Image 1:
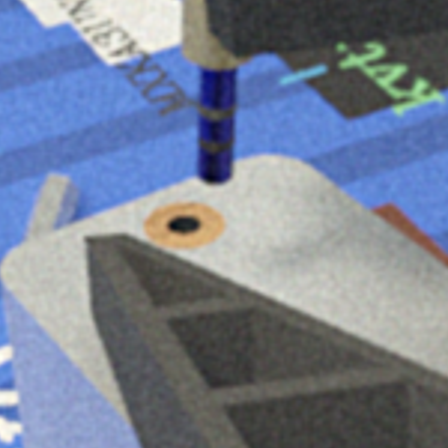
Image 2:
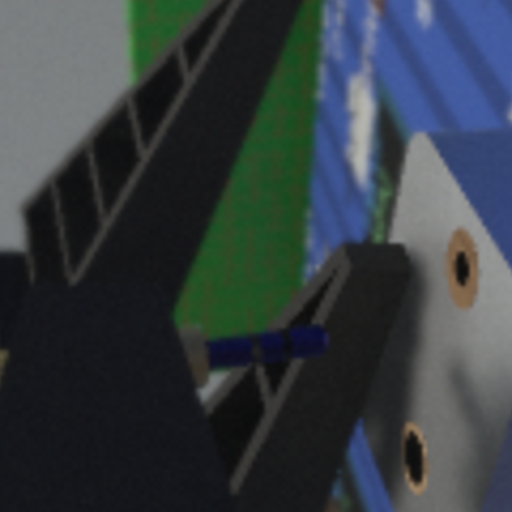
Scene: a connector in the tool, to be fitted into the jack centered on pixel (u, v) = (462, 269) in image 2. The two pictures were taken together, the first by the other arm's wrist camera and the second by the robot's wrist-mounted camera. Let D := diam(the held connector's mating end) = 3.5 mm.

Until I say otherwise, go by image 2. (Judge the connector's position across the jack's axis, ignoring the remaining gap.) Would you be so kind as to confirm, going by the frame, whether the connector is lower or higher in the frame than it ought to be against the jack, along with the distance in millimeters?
Lower, 6.5 mm

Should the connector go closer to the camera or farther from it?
Closer

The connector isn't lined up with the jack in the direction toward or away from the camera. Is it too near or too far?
Too far

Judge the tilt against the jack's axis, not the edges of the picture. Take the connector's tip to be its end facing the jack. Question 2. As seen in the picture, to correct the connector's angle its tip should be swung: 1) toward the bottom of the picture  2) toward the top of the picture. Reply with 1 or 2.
1
